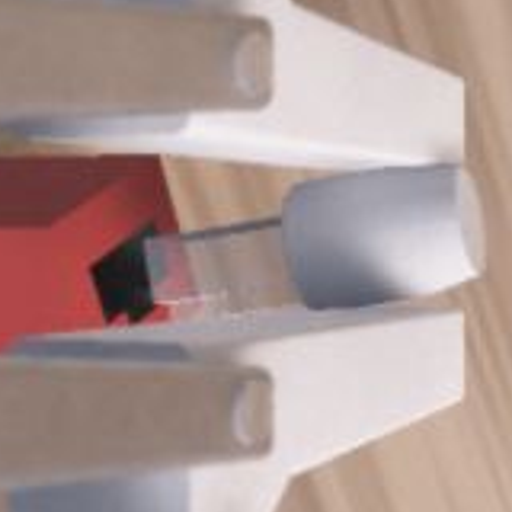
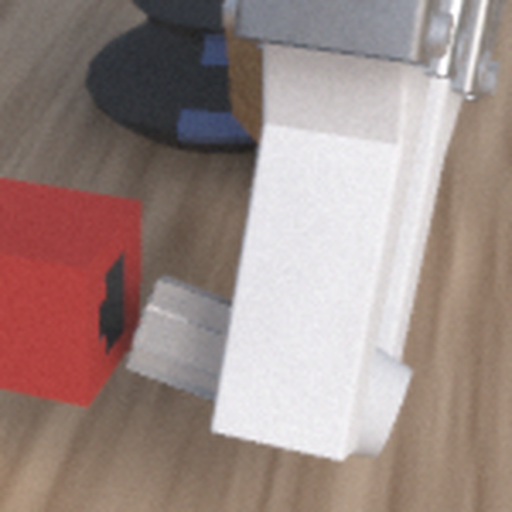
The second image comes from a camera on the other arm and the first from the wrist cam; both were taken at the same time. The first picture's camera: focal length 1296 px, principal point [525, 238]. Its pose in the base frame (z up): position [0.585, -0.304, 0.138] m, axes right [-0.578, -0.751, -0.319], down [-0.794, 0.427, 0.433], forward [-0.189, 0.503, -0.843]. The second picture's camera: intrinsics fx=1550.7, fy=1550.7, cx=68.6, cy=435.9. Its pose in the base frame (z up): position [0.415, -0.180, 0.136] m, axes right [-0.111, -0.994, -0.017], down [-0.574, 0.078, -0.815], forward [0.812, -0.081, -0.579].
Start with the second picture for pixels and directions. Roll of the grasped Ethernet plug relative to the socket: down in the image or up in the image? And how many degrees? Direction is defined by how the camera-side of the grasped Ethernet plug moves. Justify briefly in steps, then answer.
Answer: Across its tip, its midline runs from [128, 364] to [159, 276]
Matched to the socket, that would run from [132, 357] to [155, 282]
So it's rolled about 26° up in the image
Final answer: Up, 26°
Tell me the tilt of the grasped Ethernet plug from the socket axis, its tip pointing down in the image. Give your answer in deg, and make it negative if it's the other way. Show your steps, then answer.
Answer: Tip at [143, 320]
30 mm back along its center line: [373, 406]
If it were straight, that would be at [383, 367]
The difference has a component of 41.1 px down in the image
At about 8.36 px/mm, that's 41.1 / 8.36 = 4.9 mm
Its tail end leans asin(4.9 / 30) = 9° that way, so its tip points up in the image
Final answer: -9
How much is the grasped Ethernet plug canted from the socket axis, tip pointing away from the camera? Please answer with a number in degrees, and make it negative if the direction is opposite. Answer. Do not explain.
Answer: -11
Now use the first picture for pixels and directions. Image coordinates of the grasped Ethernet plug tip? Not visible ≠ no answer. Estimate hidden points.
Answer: [172, 271]
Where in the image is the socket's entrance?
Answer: [131, 270]
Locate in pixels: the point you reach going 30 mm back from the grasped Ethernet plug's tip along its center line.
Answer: [446, 224]
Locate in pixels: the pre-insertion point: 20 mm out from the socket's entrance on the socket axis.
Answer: [297, 273]
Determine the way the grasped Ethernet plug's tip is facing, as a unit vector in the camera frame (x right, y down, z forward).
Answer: [-0.97, 0.16, 0.17]
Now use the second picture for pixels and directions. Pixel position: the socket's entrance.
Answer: [115, 303]
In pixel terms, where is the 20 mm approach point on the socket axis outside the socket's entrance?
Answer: [269, 333]
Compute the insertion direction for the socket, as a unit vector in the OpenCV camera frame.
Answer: [-0.93, -0.21, 0.32]
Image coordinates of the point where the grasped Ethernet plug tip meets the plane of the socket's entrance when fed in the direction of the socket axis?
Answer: [113, 314]
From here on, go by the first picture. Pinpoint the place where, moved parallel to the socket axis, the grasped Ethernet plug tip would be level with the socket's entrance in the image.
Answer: [139, 271]
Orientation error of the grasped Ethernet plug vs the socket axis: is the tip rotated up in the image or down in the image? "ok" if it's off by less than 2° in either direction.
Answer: Down
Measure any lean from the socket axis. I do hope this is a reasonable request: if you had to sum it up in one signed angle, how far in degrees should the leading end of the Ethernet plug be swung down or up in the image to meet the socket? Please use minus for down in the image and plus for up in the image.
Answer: +10°
